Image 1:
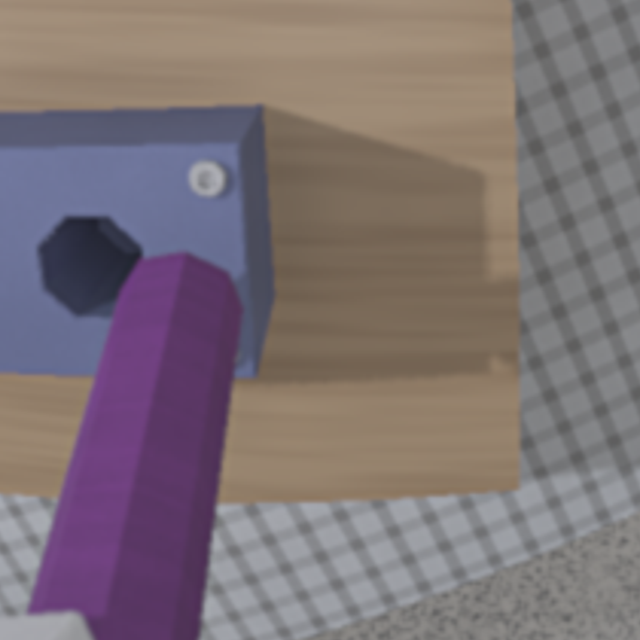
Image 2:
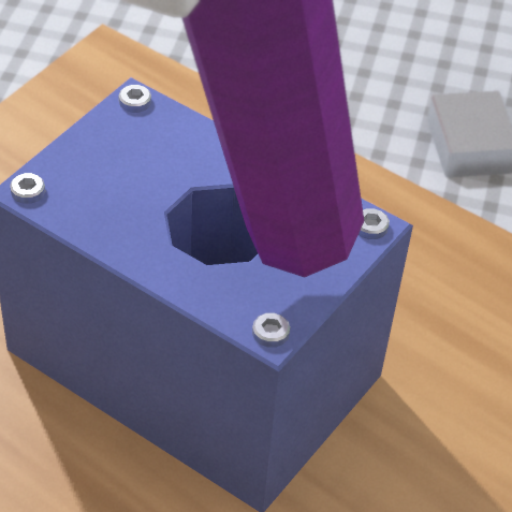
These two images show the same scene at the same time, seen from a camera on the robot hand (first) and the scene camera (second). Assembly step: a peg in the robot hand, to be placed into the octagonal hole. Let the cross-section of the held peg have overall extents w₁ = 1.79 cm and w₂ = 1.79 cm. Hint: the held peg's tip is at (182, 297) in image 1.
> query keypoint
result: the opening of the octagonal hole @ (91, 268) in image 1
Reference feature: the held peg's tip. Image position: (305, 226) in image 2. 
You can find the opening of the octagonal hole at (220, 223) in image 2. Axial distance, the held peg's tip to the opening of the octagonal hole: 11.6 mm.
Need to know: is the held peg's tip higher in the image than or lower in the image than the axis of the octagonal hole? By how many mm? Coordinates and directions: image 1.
0 mm
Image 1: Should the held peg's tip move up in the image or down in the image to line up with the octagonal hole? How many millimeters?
0 mm
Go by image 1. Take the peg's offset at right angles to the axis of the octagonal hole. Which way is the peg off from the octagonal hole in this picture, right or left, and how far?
Right, 18 mm
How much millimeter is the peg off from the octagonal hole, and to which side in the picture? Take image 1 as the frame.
18 mm to the right
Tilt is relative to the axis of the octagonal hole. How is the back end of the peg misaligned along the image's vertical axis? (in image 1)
Tilted down
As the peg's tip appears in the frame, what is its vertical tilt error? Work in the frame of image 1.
Tip tilted up
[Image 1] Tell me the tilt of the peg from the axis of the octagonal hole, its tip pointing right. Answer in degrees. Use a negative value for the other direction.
0
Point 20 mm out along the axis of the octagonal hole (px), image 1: (59, 307)
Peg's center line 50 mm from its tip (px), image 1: (128, 547)
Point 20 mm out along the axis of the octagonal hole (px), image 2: (225, 138)
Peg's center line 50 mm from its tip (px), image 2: (263, 40)
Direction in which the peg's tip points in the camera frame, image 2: [0.18, 0.37, 0.91]
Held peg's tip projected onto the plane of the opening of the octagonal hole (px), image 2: (299, 273)
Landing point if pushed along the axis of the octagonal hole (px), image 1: (193, 275)
